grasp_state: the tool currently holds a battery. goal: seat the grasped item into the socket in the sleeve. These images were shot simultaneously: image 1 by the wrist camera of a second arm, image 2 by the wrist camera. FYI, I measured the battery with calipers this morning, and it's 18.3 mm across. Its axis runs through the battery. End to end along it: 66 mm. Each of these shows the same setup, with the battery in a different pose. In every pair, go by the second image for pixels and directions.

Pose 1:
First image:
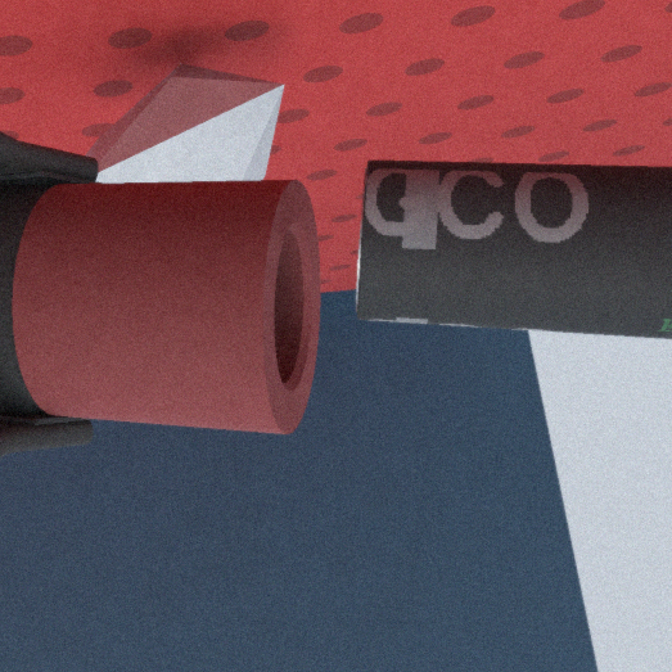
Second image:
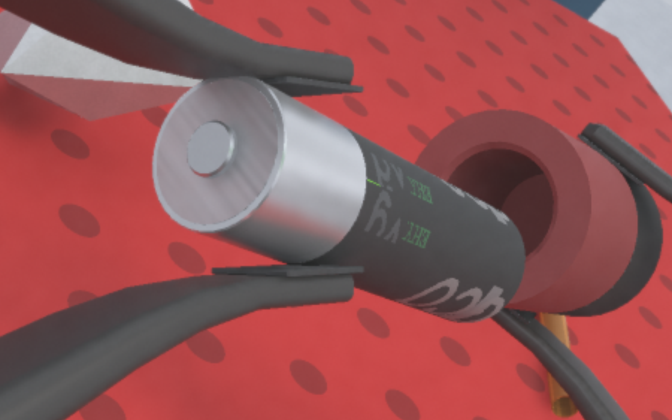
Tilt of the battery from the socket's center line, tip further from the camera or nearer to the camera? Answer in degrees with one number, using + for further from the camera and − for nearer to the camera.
-7
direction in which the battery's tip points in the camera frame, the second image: [0.54, 0.23, 0.81]

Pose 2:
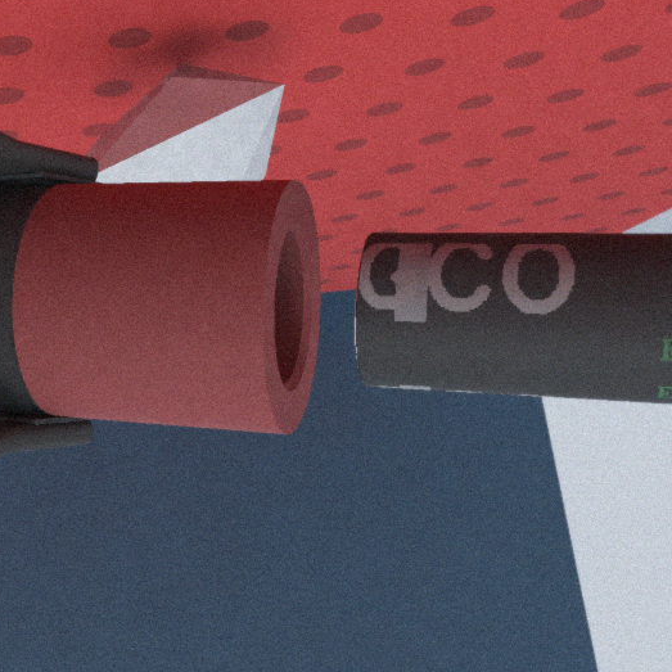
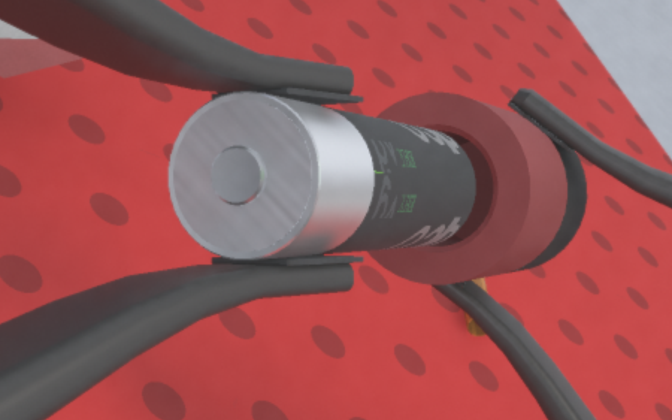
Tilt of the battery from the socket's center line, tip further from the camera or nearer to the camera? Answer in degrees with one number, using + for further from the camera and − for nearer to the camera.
0
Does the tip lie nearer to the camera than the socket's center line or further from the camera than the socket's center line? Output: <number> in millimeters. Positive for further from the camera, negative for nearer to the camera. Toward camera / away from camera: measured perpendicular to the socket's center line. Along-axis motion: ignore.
0.0
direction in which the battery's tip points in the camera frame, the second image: [0.38, 0.01, 0.93]

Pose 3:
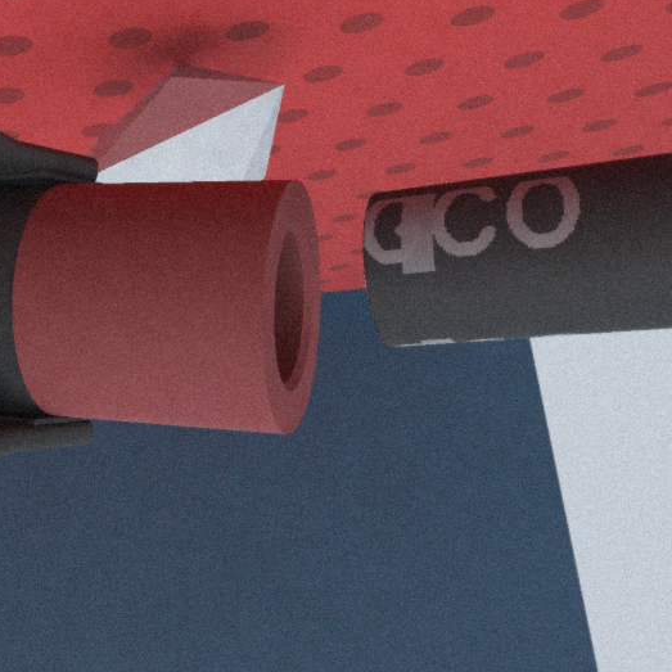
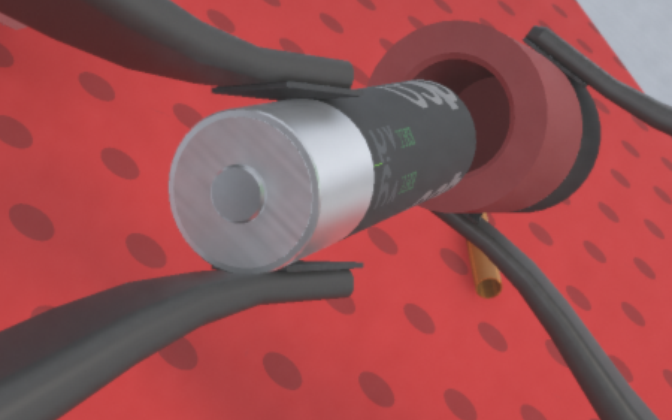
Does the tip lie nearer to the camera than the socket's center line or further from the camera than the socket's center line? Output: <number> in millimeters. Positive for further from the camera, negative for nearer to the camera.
1.3
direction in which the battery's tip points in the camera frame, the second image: [0.38, -0.14, 0.92]
